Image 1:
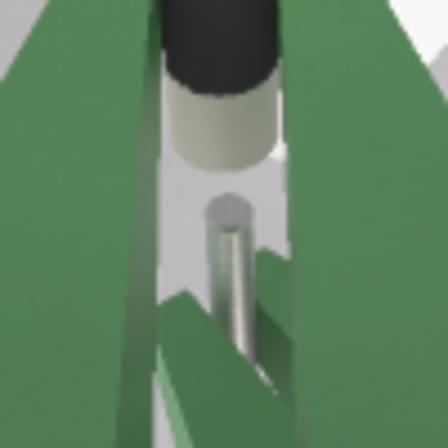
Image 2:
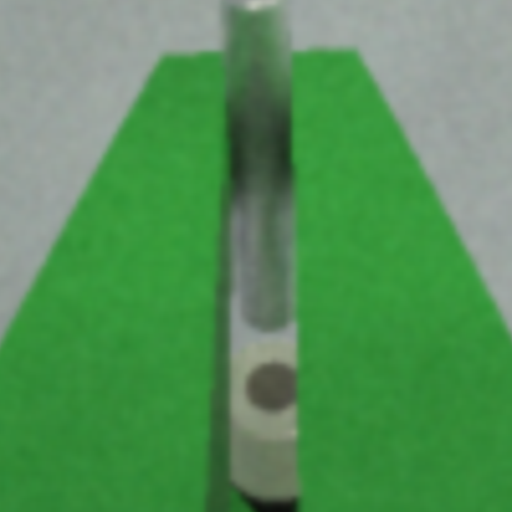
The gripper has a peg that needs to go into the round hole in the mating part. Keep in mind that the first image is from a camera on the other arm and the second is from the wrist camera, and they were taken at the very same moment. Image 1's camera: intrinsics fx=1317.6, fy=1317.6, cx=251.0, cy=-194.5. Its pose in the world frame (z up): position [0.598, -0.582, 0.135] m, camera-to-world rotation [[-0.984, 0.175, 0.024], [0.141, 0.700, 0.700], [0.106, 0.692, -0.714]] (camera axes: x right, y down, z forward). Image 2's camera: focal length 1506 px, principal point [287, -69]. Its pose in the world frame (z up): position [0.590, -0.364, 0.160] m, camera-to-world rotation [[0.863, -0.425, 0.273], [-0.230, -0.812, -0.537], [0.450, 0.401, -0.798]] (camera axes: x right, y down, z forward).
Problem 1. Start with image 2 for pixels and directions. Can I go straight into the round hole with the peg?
Yes. It's lined up and straight, so slide it straight in.
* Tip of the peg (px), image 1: [228, 209]
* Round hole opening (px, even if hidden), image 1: [225, 132]
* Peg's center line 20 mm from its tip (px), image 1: [234, 331]
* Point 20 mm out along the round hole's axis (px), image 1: [231, 265]
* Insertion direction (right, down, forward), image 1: [-0.02, -0.83, -0.55]
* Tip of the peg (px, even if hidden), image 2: [269, 311]
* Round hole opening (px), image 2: [273, 386]
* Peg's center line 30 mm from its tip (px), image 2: [257, 63]
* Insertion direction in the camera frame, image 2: [0.02, 0.77, 0.63]
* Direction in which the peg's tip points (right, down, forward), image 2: [0.02, 0.77, 0.63]
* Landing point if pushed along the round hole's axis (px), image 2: [273, 386]
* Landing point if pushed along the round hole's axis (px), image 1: [224, 132]
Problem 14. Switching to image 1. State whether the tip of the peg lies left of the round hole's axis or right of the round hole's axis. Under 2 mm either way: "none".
none
